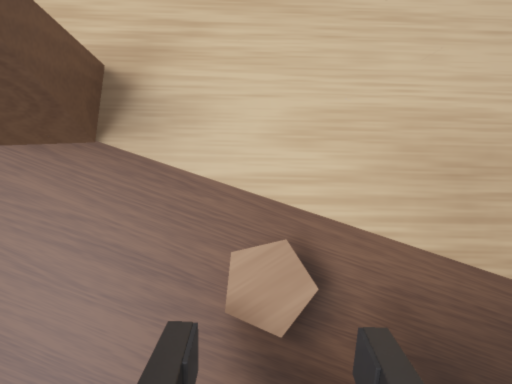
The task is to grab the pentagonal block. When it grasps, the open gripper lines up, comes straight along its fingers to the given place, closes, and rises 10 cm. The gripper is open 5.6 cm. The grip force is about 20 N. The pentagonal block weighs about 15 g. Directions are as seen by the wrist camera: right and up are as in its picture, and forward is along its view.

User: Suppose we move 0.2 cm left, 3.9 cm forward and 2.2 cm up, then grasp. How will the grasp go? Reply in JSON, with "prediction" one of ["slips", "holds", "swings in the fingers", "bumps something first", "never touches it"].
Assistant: {"prediction": "holds"}

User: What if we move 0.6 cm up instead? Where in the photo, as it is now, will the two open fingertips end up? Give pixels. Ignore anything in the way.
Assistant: (198, 329) and (354, 334)

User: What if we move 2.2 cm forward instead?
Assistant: (207, 322) and (340, 326)
